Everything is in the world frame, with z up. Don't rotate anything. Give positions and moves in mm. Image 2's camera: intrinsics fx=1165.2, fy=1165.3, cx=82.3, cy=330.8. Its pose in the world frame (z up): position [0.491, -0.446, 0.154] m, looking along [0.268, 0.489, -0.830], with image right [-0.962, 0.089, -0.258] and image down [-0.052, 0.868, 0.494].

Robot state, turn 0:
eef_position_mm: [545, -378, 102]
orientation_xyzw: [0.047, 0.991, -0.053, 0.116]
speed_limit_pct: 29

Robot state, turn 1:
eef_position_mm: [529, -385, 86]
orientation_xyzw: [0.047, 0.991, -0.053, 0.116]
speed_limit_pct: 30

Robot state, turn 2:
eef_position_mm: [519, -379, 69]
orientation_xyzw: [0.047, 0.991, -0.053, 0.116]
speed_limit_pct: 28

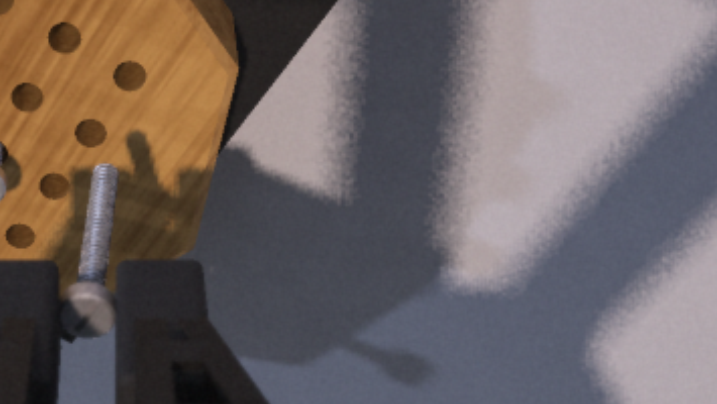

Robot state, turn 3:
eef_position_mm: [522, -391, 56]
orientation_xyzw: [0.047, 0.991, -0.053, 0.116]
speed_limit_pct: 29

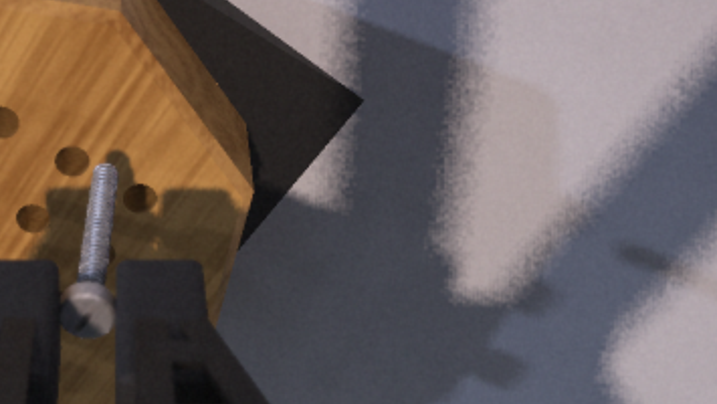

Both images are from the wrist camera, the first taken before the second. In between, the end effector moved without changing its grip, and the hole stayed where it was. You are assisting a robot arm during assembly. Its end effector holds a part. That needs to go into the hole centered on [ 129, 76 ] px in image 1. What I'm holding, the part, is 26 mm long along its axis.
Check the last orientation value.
[0.047, 0.991, -0.053, 0.116]
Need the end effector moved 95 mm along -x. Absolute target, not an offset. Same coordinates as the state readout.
[427, -391, 56]
